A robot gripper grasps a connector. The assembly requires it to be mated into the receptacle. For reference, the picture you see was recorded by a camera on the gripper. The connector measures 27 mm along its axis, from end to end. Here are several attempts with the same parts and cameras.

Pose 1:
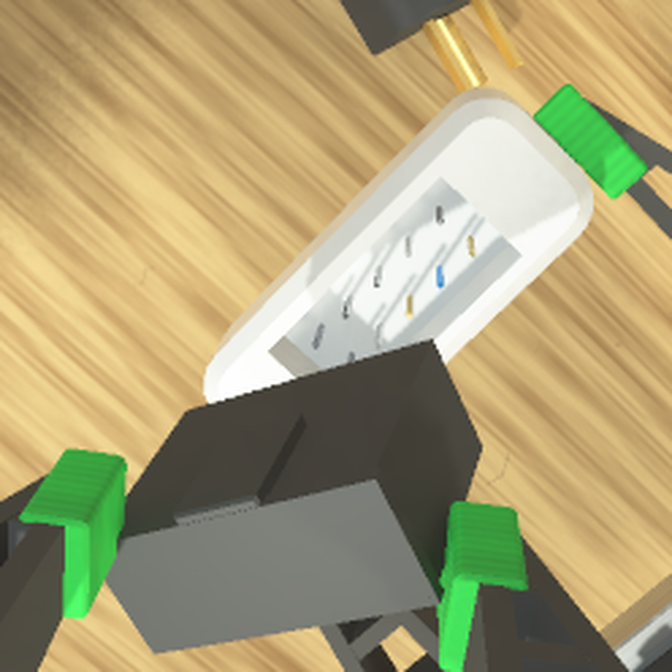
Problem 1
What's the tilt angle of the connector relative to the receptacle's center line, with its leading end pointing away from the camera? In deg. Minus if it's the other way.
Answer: -13

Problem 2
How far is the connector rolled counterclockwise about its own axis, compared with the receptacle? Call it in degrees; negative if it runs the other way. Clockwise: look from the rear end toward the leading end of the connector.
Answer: -23

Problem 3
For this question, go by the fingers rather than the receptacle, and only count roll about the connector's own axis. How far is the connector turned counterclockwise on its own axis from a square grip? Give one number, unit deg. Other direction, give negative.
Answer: 32

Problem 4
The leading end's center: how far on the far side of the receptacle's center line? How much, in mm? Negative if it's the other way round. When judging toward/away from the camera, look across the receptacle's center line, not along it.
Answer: 8.6

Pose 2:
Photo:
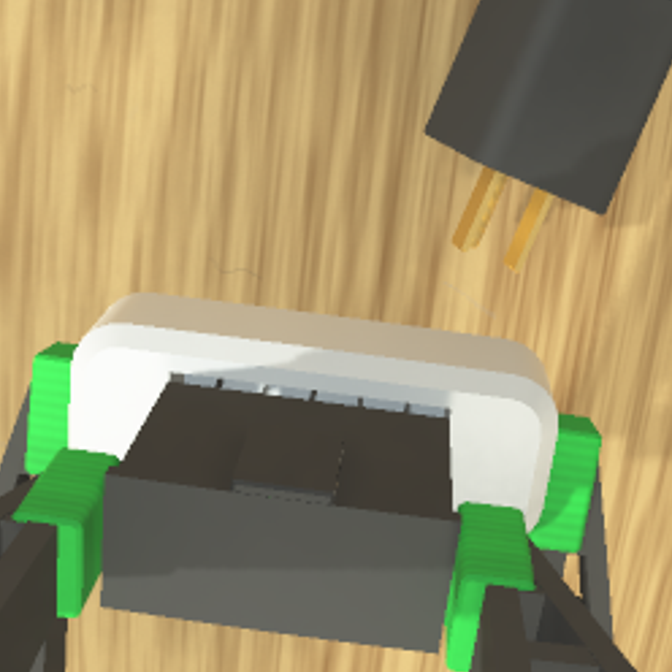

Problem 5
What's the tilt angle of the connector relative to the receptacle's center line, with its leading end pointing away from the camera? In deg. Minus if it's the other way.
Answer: 0

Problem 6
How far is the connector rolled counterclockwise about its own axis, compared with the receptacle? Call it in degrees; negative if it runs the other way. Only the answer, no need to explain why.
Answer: 0

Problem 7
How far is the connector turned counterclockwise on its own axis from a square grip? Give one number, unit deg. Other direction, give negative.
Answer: 0

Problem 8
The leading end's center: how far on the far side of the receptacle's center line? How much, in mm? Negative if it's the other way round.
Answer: 0.0

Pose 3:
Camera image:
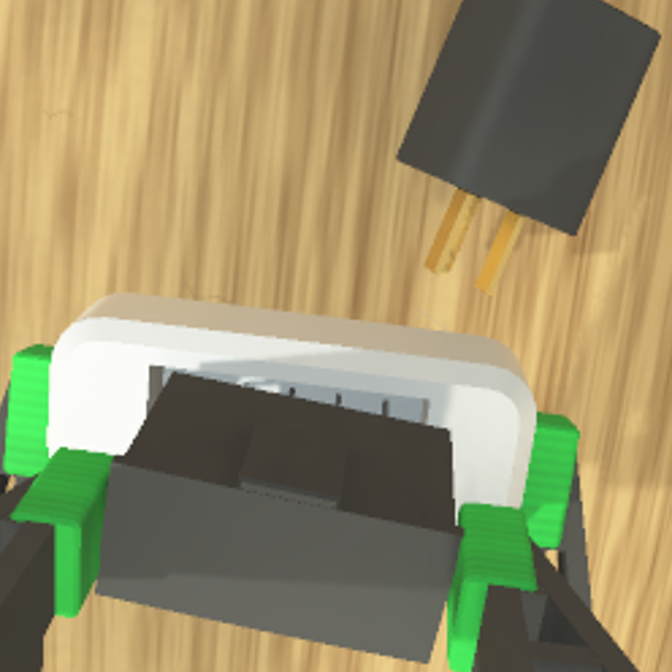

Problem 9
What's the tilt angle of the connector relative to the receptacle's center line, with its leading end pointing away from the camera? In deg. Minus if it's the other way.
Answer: -3

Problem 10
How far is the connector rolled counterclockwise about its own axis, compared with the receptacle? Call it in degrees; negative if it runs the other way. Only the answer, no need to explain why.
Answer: -5

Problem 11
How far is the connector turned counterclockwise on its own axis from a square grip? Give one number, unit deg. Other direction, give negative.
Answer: -5

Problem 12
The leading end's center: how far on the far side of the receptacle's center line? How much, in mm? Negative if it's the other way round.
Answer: 0.3

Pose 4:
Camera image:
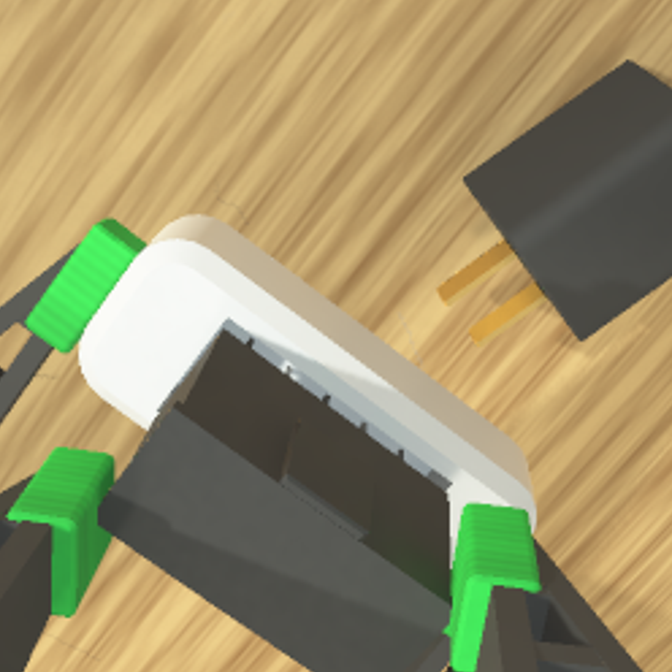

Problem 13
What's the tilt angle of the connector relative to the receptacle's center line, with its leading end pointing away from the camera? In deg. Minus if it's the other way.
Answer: 0

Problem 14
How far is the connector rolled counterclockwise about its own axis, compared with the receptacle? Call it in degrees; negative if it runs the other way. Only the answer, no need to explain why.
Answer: 0

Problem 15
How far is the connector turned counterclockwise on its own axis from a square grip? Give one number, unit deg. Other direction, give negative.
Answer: -31

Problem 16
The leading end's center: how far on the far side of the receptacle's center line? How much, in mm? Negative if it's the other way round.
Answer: 0.2

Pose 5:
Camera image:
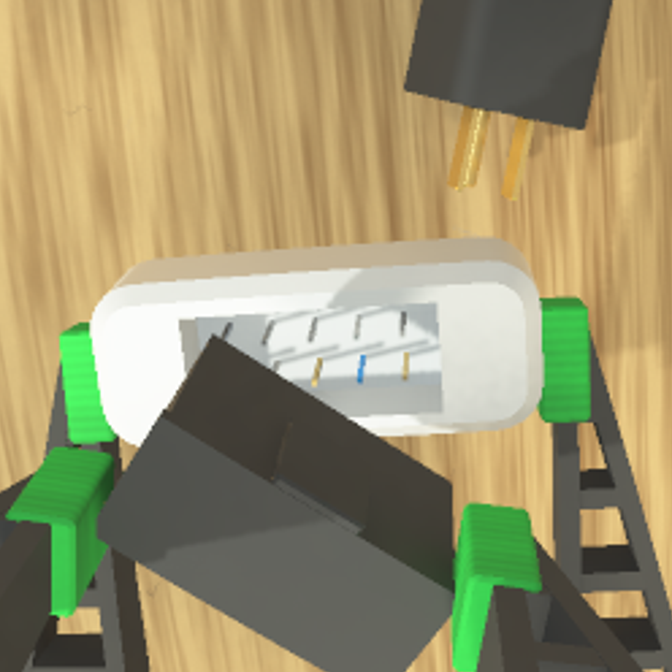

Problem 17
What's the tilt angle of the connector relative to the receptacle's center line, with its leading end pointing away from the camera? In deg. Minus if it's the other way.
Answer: 0

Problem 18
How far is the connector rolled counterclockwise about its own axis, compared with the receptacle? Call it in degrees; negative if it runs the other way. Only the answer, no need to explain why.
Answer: -38

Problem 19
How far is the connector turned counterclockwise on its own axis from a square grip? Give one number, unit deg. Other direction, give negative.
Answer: -26

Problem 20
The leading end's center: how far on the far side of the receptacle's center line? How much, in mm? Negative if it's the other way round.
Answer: 5.0
